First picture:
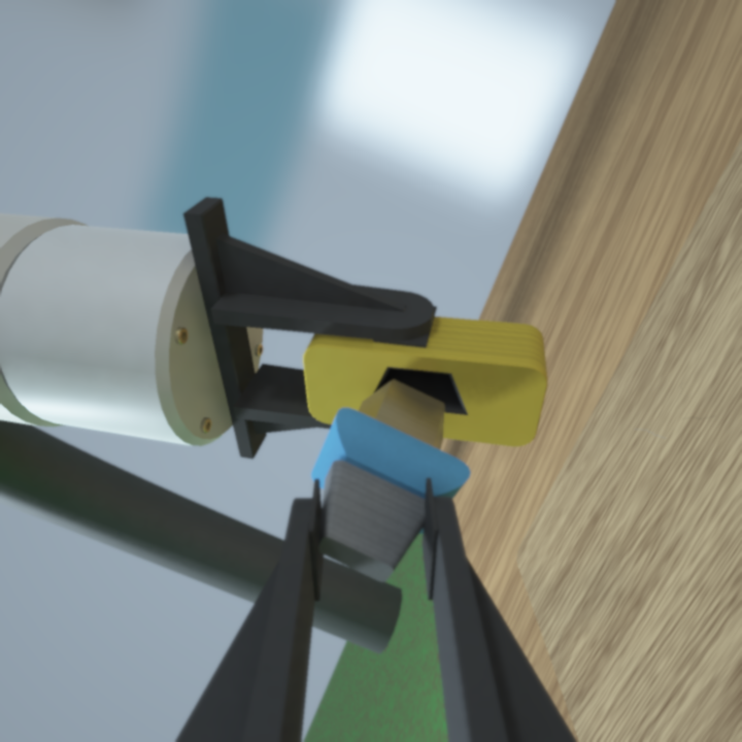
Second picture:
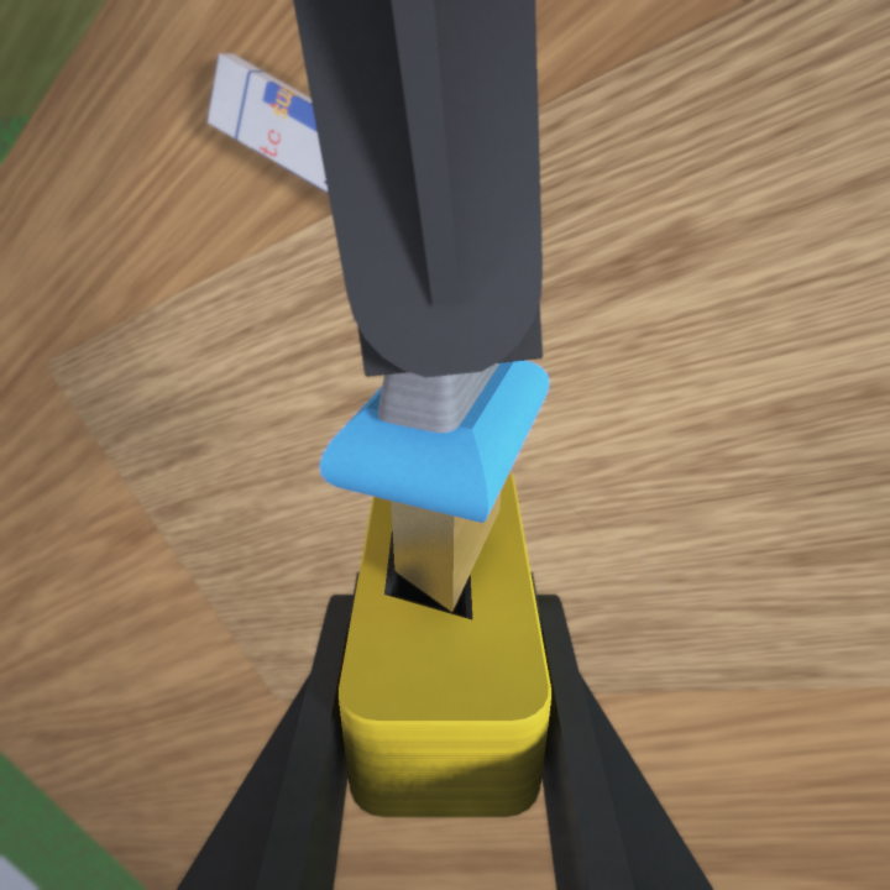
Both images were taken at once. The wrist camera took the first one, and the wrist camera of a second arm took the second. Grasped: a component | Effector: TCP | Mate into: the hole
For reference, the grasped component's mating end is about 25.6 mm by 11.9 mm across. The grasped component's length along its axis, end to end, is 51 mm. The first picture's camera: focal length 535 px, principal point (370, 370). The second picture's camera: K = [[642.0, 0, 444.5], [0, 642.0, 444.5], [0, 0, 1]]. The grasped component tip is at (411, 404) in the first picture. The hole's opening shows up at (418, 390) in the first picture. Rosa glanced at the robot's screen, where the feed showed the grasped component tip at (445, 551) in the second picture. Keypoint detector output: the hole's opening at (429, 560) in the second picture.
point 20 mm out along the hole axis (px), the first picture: (408, 439)
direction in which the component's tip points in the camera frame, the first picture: [0.29, -0.58, 0.76]
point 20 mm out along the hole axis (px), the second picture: (427, 463)
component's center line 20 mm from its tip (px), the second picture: (445, 457)
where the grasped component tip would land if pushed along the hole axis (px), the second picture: (445, 565)
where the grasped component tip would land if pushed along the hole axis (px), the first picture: (412, 397)
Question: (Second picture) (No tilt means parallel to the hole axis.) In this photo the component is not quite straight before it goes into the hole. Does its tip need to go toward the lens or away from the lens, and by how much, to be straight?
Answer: Toward the lens, 5°
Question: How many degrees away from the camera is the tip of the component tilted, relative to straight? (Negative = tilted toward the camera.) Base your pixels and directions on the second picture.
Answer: 5°
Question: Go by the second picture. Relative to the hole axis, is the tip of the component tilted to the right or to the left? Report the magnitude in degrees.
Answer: 0°
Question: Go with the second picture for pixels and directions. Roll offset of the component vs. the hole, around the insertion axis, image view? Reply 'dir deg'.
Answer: cw 20
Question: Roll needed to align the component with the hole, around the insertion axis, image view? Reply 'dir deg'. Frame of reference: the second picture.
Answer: ccw 20
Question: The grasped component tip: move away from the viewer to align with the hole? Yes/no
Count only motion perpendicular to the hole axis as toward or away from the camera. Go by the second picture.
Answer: yes
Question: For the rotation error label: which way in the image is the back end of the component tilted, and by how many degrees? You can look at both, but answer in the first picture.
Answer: Left, 5°
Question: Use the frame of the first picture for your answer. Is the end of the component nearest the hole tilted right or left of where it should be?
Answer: right
